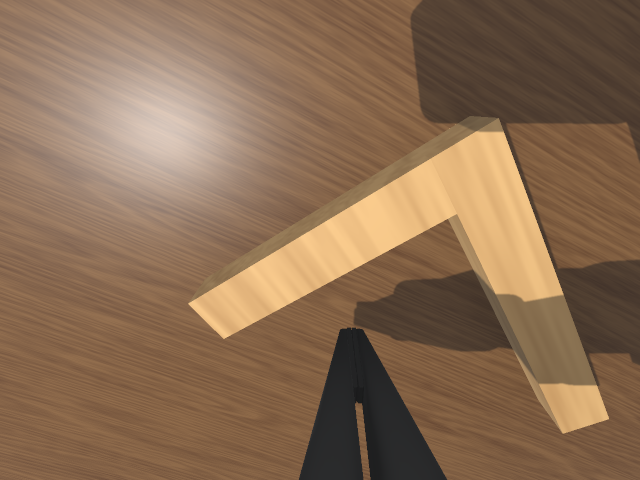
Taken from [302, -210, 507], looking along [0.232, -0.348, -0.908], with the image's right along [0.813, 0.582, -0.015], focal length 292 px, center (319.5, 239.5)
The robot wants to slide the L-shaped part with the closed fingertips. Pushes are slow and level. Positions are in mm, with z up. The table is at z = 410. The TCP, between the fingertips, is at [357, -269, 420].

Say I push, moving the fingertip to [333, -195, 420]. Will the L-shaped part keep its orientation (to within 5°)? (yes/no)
no
